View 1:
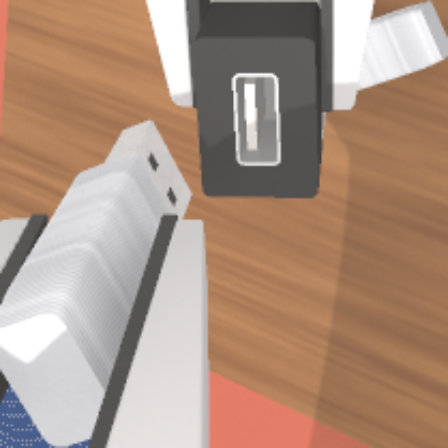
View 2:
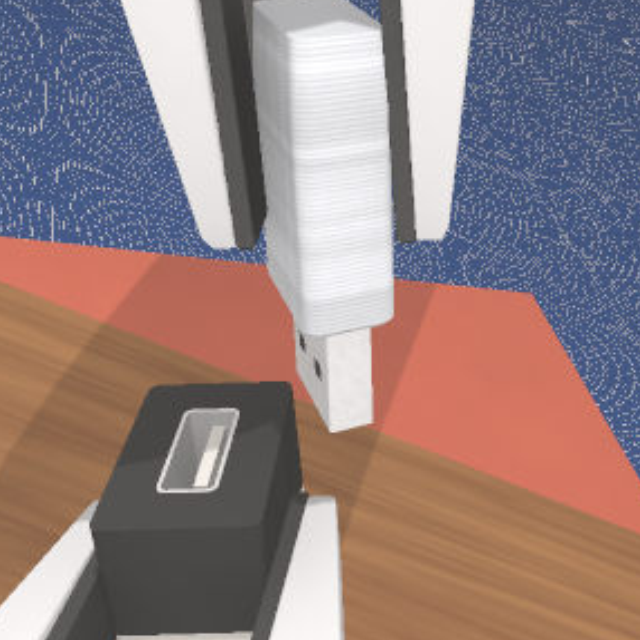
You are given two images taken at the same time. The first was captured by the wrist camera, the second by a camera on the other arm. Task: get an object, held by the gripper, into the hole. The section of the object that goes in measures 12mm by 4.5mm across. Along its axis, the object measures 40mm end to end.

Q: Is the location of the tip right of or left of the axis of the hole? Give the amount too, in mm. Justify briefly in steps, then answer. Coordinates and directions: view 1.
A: Tip at [157, 162], hole at [257, 120]
Gap along the axis ≈ 2.2 mm
Pushed straight in, it lands at [161, 153]
Its miss has a component of 81.6 px left
Scale that way ≈ 7.57 px/mm
Offset = 81.6 / 7.57 = 10.8 mm
=> 10.8 mm left

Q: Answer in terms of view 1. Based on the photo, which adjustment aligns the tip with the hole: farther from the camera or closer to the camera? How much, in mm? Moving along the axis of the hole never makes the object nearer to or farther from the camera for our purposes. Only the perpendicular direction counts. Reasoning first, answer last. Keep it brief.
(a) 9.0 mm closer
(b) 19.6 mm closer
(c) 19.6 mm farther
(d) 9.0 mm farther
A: View 1: tip at [157, 162], hole at [257, 120]
View 2: tip at [333, 397], hole at [200, 448]
Let g be the gap along the axis, d the offset away from view 1's camera, and s the offset to the right in view 1
s ≈ -10.8 mm
In view 1 it looks 8.1 mm out along the axis: 0.48 g + 0.87 d + 0.07 s = 8.1
In view 2 it looks 2.4 mm out along the axis: 0.81 g + 0.48 d + 0.34 s = 2.4
Solving: g = 2.2 mm, d = 9.0 mm
=> a

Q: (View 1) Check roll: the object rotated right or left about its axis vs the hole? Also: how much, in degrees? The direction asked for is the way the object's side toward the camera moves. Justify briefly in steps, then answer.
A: Across its tip, its midline runs from [137, 123] to [178, 199]
Matched to the hole, that would run from [154, 121] to [161, 202]
So it's rolled about 23° left
=> 23 degrees left

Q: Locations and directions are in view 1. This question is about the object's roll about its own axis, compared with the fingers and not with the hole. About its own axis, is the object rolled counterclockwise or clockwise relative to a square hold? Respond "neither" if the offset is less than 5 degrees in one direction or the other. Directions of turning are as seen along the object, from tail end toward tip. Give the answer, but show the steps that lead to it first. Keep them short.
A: Across its tip, its midline runs from [137, 123] to [178, 199]
Square in the fingers, that would run from [154, 121] to [161, 202]
So it's rolled about 23° counterclockwise
=> counterclockwise
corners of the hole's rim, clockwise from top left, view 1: [235, 76], [274, 76], [278, 162], [240, 162]
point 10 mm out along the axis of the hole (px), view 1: [248, 159]
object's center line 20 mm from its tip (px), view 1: [114, 253]
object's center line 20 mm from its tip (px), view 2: [325, 223]
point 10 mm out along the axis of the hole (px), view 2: [186, 364]
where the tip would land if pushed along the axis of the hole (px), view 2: [335, 414]
